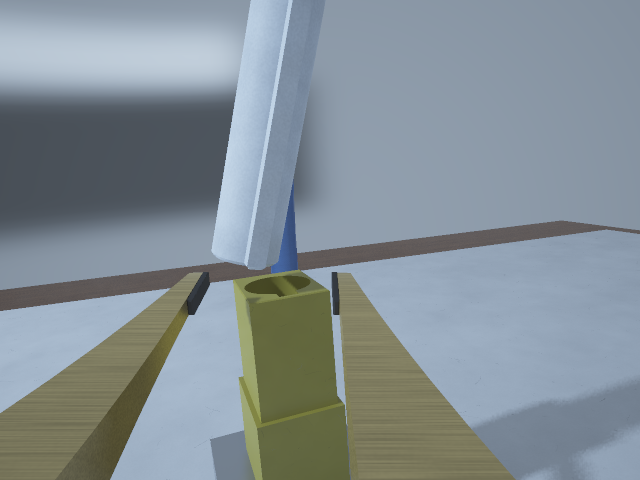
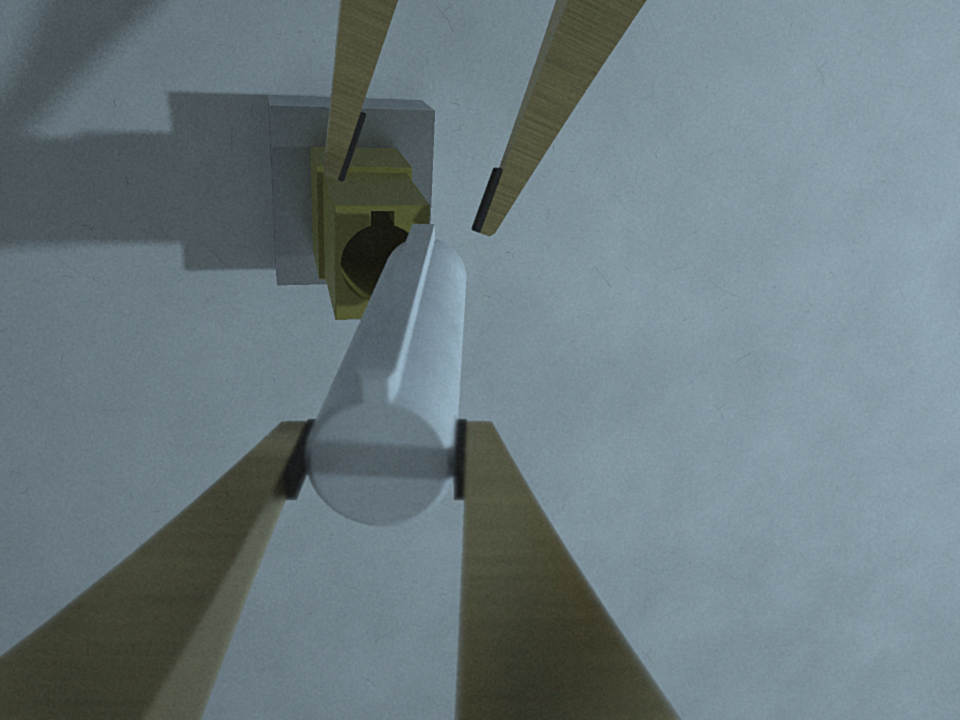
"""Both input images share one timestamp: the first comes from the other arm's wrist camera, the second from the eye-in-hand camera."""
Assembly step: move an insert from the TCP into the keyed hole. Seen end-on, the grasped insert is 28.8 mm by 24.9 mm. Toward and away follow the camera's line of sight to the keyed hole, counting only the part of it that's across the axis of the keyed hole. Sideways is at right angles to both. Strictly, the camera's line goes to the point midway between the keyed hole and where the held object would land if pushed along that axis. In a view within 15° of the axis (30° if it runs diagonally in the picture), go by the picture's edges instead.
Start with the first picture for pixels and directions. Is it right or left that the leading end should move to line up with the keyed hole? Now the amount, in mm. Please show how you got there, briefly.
Leading end at (244,258), keyed hole at (277,284)
Gap along the axis ≈ 11.8 mm
Pushed straight in, it lands at (248,288)
Its miss has a component of 29.9 px left
Scale that way ≈ 2.64 px/mm
Offset = 29.9 / 2.64 = 11.3 mm
Answer: 11.3 mm right
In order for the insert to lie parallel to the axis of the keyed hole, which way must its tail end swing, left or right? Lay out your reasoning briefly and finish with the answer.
Leading end at (244,258)
50 mm back along its center line: (267,123)
If it were straight, that would be at (230,120)
The difference has a component of 36.9 px right
At about 2.84 px/mm, that's 36.9 / 2.84 = 13.0 mm
Its tail end leans asin(13.0 / 50) = 15° that way, so its leading end points left
Answer: left
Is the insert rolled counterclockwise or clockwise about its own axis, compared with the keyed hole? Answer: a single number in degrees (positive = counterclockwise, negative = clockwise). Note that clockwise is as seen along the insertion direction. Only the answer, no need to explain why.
3
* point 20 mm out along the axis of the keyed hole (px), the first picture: (272,233)
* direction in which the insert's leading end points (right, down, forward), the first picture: [-0.19, 0.97, 0.15]
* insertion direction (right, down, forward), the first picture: [0.07, 0.98, 0.17]
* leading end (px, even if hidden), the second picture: (425,277)
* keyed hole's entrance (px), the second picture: (382,263)
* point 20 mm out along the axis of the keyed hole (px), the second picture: (391,286)
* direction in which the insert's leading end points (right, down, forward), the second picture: [0.00, -0.36, 0.93]
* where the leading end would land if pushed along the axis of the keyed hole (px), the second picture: (418,264)
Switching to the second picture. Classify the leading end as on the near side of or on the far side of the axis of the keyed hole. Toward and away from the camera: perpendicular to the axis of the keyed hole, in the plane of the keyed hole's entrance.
far side
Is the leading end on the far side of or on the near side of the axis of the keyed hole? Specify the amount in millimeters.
5.4 mm to the far side
